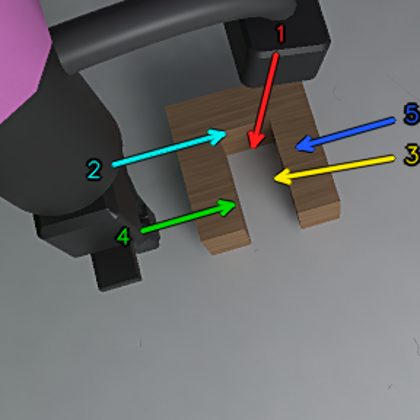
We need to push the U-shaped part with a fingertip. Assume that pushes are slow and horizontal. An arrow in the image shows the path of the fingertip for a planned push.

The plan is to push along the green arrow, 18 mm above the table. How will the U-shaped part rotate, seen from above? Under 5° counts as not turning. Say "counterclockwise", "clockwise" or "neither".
counterclockwise
